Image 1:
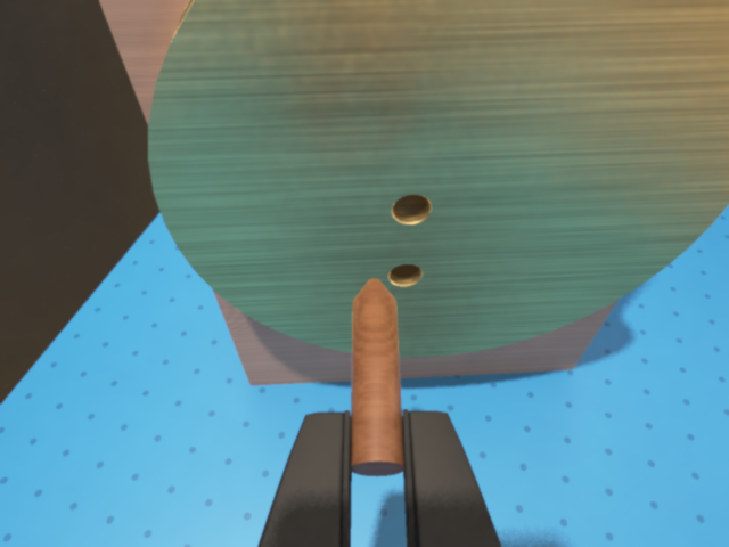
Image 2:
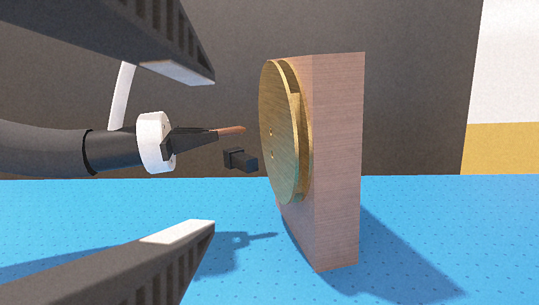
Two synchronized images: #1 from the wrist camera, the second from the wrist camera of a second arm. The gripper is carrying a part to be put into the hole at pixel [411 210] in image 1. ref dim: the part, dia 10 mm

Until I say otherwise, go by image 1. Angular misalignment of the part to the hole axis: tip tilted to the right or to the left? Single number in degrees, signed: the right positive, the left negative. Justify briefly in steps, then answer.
Tip at (374, 282)
30 mm back along its center line: (376, 405)
If it were straight, that would be at (384, 401)
The difference has a component of 8.5 px to the left
At about 5.07 px/mm, that's 8.5 / 5.07 = 1.7 mm
Its back end leans asin(1.7 / 30) = 3° that way, so its tip points to the right
Answer: 3

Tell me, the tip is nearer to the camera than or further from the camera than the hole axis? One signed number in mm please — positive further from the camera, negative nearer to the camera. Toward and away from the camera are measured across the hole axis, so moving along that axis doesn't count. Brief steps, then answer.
Image 1: tip at (374, 282), hole at (411, 210)
Image 2: tip at (245, 129), hole at (270, 131)
Let g be the gap along the axis, d the offset away from image 1's camera, and s the offset to the right in image 1
s ≈ -11.7 mm
In image 1 it looks 15.0 mm out along the axis: 0.69 g + 0.72 d + 0.04 s = 15.0
In image 2 it looks 28.8 mm out along the axis: 0.98 g + 0.02 d - 0.22 s = 28.8
Solving: g = 26.8 mm, d = -4.2 mm
Answer: -4.2

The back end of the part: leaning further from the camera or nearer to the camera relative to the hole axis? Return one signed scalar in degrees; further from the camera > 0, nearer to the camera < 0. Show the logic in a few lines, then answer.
Tip at (374, 282)
30 mm back along its center line: (376, 405)
If it were straight, that would be at (384, 401)
The difference has a component of 2.9 px further from the camera
At about 2.24 px/mm, that's 2.9 / 2.24 = 1.3 mm
Its back end leans asin(1.3 / 30) = 2° that way, so its tip points nearer to the camera
Answer: 2

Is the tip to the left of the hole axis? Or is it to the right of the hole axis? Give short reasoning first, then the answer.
Tip at (374, 282), hole at (411, 210)
Gap along the axis ≈ 27.0 mm
Pushed straight in, it lands at (367, 204)
Its miss has a component of 43.1 px to the left
Scale that way ≈ 3.68 px/mm
Offset = 43.1 / 3.68 = 11.7 mm
Answer: left
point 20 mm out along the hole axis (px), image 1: (420, 265)
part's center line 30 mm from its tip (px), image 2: (220, 132)
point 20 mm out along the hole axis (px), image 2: (253, 133)
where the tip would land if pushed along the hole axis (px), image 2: (268, 126)

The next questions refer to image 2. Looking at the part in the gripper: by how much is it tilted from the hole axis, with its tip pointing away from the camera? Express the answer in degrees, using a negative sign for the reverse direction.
-3
